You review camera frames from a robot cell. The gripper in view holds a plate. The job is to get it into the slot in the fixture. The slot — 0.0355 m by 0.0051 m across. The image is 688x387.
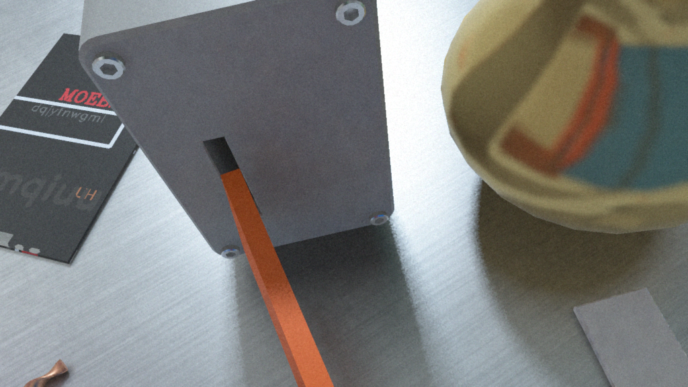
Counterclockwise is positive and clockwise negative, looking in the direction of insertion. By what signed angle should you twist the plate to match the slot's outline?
+6.9°
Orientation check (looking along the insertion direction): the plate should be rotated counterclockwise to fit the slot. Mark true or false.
True
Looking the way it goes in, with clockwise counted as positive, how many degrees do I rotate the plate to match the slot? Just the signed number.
-6.9
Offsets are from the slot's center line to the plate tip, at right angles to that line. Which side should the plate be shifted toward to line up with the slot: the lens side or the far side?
the lens side
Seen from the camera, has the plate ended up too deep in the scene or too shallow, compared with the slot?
Too deep
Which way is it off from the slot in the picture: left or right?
Right
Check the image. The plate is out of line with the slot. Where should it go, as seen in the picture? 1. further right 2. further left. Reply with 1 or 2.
2
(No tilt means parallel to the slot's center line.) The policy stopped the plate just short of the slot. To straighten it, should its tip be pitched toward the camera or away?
Its tip should be pitched toward the camera.
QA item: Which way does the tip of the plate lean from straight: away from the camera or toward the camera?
The tip leans 2.6° away from the camera.
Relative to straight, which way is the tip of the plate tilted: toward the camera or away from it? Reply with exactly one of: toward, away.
away
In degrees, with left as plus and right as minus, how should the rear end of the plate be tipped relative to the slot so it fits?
+13.3°
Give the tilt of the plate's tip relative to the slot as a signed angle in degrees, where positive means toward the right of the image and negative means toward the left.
-13.3°
